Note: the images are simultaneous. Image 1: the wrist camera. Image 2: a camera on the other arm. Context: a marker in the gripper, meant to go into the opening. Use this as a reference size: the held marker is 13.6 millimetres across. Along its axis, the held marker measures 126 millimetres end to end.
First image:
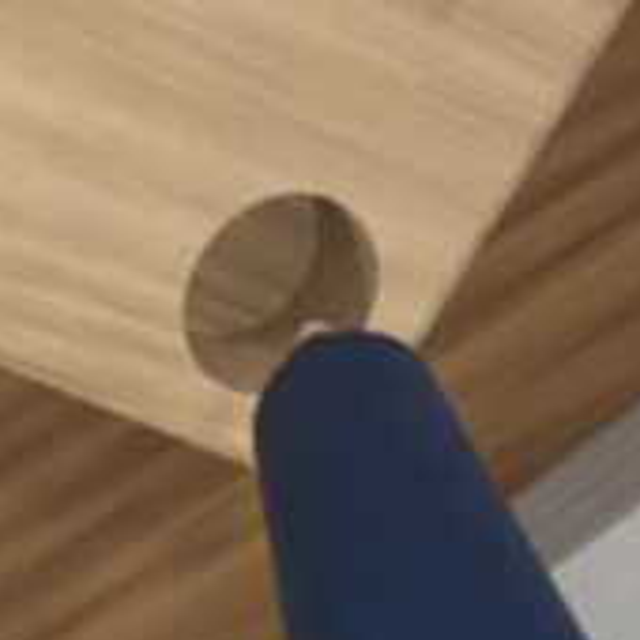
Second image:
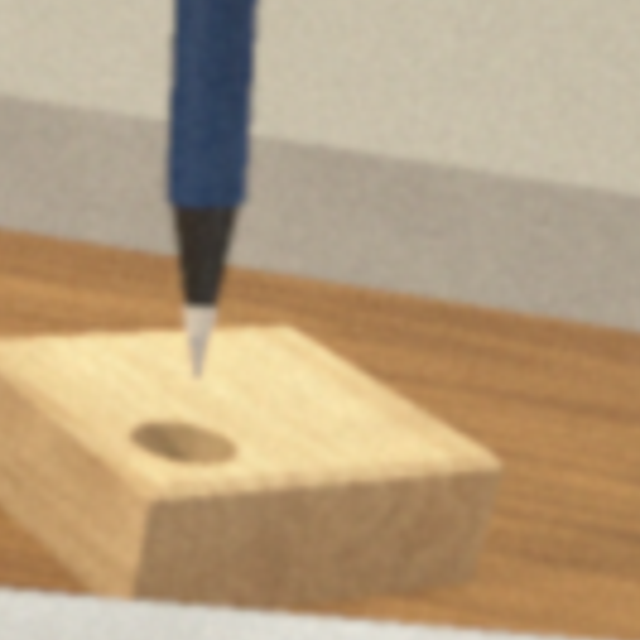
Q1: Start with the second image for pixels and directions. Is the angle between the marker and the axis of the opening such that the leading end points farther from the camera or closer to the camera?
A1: closer

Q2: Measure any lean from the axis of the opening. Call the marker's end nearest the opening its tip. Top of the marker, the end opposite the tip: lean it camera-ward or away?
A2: Camera-ward

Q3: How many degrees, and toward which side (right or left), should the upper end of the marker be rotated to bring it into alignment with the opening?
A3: 8° to the right

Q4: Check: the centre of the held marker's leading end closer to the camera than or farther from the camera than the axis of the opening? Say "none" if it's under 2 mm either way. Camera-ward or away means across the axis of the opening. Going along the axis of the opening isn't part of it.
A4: none
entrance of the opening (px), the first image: (279, 298)
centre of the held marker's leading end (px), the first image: (310, 328)
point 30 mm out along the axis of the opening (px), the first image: (364, 385)
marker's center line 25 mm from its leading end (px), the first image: (336, 403)
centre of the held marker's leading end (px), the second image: (196, 378)
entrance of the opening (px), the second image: (184, 442)
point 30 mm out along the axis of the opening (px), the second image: (215, 278)
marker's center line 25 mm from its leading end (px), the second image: (204, 231)
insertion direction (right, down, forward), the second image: [-0.12, 0.87, 0.47]
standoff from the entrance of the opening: 12.1 mm
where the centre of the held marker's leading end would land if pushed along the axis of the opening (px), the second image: (184, 442)
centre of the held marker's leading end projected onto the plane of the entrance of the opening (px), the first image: (279, 297)
